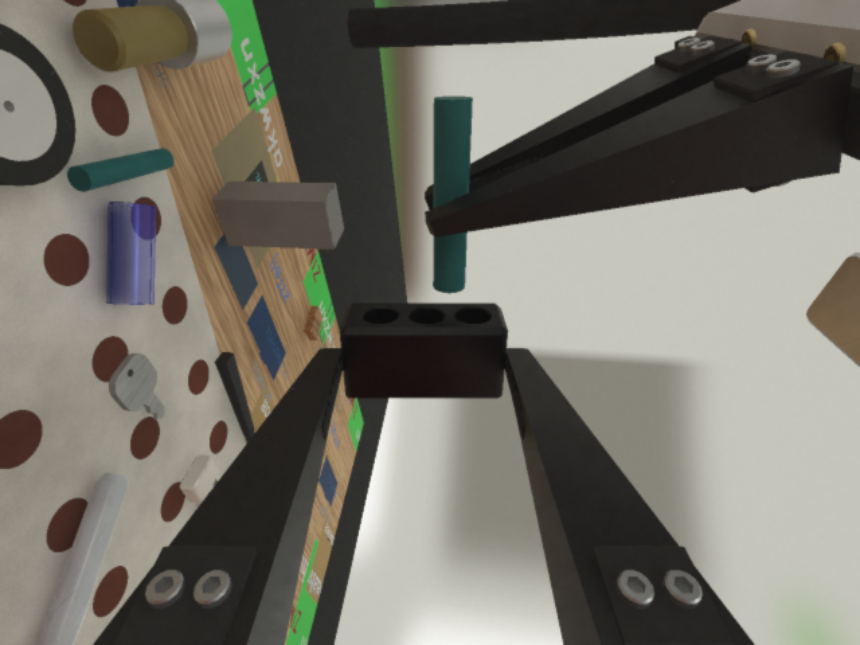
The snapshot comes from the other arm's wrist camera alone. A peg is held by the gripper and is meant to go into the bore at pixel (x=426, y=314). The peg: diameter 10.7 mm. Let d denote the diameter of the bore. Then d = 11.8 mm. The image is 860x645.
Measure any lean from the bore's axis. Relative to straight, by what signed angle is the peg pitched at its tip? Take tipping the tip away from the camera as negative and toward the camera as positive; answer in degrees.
-2°

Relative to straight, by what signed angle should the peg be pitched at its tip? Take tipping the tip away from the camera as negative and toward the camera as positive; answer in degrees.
+2°

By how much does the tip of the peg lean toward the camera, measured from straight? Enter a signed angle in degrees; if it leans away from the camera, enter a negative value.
-2°

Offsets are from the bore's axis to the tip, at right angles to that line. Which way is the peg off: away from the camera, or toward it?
away

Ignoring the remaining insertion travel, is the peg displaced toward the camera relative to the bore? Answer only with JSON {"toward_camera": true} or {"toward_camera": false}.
{"toward_camera": false}

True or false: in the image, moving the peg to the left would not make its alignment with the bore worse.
True

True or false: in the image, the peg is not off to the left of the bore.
True
